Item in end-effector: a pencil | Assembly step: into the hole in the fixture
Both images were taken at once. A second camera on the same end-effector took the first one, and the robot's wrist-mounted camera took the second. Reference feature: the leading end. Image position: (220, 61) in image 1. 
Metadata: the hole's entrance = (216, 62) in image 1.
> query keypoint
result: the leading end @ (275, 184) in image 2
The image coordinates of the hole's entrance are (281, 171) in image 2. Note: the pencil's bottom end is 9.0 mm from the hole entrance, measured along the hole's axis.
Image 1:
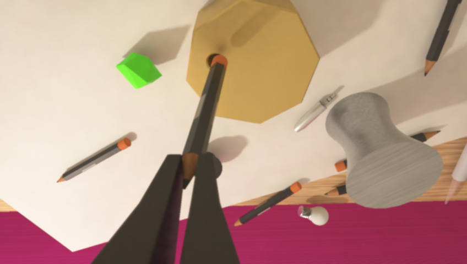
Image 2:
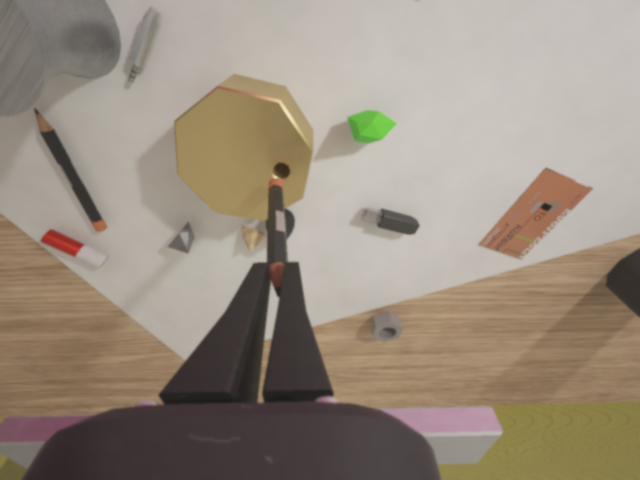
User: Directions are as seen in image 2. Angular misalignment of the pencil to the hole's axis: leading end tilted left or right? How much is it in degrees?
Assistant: 5 degrees left
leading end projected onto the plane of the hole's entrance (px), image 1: (220, 55)
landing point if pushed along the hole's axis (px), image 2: (277, 178)
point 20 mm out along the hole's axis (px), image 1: (215, 76)

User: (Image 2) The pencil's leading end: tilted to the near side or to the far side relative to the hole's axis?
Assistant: far side

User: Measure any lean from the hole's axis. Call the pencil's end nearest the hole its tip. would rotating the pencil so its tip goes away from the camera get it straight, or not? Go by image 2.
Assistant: no
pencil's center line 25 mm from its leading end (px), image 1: (214, 81)
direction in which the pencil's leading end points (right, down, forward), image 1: [0.10, -0.64, 0.77]
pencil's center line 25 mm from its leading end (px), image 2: (276, 201)

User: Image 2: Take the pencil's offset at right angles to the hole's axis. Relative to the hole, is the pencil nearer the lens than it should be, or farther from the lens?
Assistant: Farther
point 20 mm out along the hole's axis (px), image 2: (278, 185)
